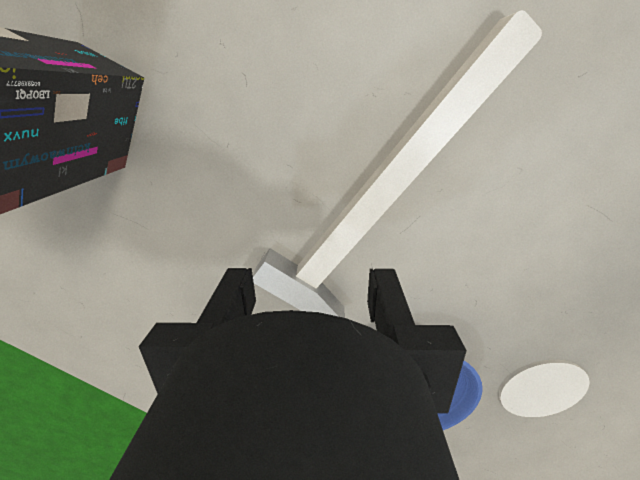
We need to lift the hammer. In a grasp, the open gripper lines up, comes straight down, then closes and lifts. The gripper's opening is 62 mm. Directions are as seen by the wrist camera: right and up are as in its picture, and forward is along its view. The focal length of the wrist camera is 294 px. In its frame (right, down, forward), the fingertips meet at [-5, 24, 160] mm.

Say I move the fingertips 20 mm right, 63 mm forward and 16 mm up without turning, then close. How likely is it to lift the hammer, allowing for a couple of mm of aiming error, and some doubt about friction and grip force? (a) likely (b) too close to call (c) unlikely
c

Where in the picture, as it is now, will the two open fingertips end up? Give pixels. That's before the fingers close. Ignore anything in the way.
[298, 251] and [380, 251]

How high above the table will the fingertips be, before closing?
20 mm
